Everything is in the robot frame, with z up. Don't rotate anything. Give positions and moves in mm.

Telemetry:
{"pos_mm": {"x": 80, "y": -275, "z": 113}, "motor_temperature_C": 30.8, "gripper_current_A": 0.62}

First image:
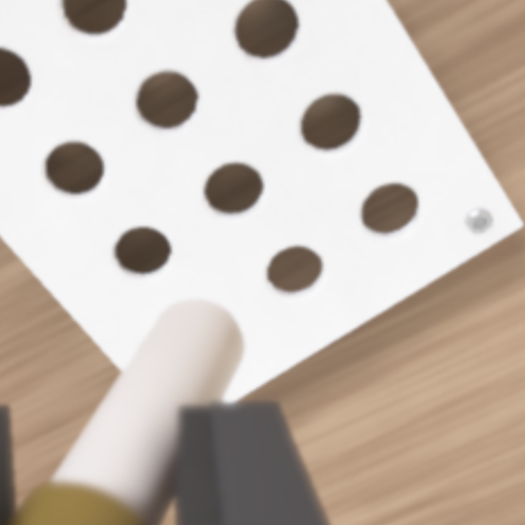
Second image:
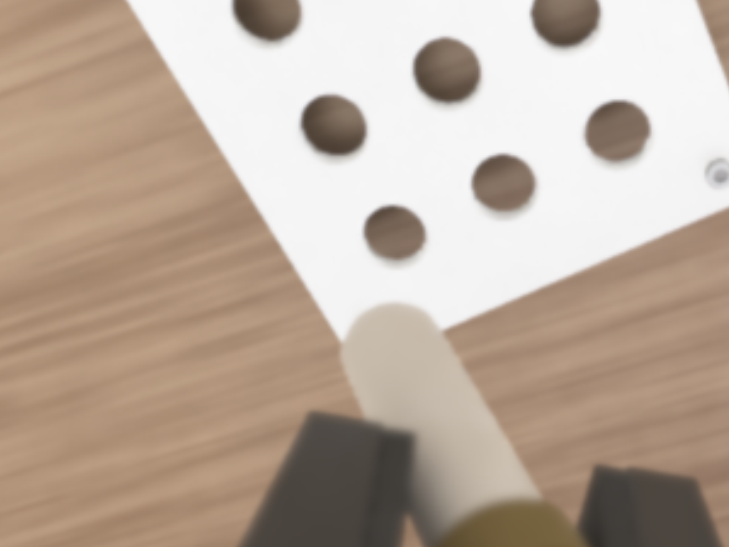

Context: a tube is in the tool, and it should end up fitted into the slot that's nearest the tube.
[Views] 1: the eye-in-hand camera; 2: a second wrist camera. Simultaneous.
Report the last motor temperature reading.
30.8 C
